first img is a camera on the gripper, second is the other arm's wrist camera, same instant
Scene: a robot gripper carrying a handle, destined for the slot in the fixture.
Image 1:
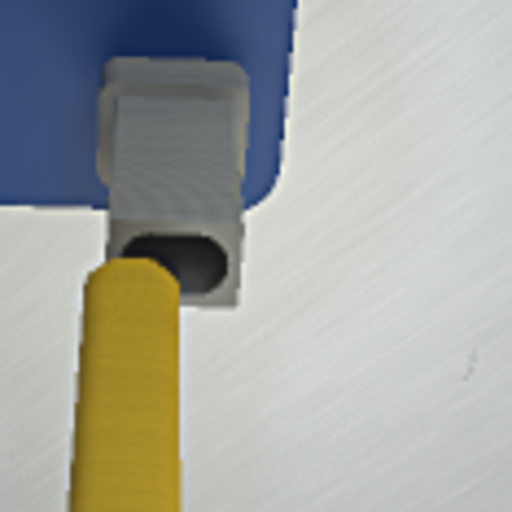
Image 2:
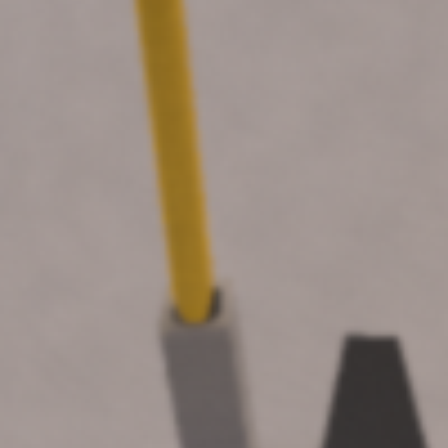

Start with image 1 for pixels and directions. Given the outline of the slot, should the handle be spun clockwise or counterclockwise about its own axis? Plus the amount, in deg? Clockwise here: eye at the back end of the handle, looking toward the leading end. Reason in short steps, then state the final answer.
Across its leading end, its midline runs from (104, 269) to (160, 273)
Matched to the slot, that would run from (104, 270) to (160, 272)
So it's rolled about 2° clockwise
Answer: counterclockwise, 2 deg

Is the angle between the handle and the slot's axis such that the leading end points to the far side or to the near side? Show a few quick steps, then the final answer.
If it were straight, the handle would be seen about 27° from end-on
It's seen about 29° from end-on
Its back end leans 29 - 27 = 2° to the far side, so its leading end points to the near side
Answer: near side

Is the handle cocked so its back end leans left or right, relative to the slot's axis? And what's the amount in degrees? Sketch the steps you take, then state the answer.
Leading end at (132, 271)
30 mm back along its center line: (127, 421)
If it were straight, that would be at (127, 410)
The difference has a component of 0.5 px left
At about 9.96 px/mm, that's 0.5 / 9.96 = 0.1 mm
Its back end leans asin(0.1 / 30) = 0° that way
Answer: 0 deg
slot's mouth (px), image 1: (173, 264)
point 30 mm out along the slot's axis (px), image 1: (174, 402)
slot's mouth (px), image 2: (196, 304)
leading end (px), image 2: (196, 312)
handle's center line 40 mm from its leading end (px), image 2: (163, 37)
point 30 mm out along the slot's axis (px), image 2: (164, 109)
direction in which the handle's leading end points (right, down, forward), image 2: [0.05, 0.81, 0.59]
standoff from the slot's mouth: 1.3 mm
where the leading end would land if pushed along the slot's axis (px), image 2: (197, 319)
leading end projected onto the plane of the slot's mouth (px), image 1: (132, 266)
